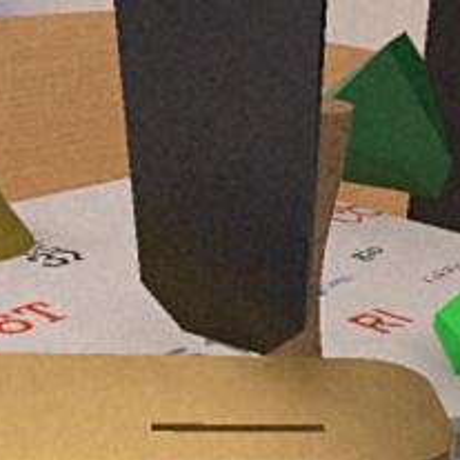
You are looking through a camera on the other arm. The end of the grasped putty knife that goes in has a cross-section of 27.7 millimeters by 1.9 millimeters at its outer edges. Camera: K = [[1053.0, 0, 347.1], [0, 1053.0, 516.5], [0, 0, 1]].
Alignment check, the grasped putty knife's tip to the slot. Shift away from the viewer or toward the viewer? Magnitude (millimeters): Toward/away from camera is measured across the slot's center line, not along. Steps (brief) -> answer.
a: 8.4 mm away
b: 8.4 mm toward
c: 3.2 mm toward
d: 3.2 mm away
Lower end at (224, 342), slot at (239, 428)
Gap along the axis ≈ 13.8 mm
Pushed straight in, it lands at (223, 418)
Its miss has a component of 8.6 px away from the viewer
Scale that way ≈ 2.71 px/mm
Offset = 8.6 / 2.71 = 3.2 mm
Final answer: c
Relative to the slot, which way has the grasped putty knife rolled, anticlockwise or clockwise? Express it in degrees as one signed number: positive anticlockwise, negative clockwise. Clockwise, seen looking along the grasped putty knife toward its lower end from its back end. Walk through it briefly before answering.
Across its lower end, its midline runs from (184, 329) to (265, 354)
Matched to the slot, that would run from (179, 342) to (269, 341)
So it's rolled about 27° clockwise
Final answer: -27
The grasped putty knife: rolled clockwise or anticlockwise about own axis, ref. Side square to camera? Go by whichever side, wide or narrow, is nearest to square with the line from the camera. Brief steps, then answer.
Across its lower end, its midline runs from (184, 329) to (265, 354)
Square to the camera, that would run from (179, 342) to (269, 341)
So it's rolled about 25° clockwise
Final answer: clockwise
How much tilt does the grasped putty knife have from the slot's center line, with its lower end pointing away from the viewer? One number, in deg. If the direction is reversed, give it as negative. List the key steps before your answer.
If it were straight, the grasped putty knife would be seen about 68° from end-on
It's seen about 49° from end-on
Its back end leans 68 - 49 = 19° toward the viewer, so its lower end points away from the viewer
Final answer: +19
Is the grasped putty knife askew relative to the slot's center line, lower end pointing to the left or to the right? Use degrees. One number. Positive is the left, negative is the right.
-1
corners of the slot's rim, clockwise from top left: (151, 423), (323, 424), (325, 432), (151, 431)
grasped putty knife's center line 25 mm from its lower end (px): (221, 208)
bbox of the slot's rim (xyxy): [151, 423, 325, 432]
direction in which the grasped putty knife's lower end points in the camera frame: [-0.07, 0.64, 0.77]
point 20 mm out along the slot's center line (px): (242, 313)
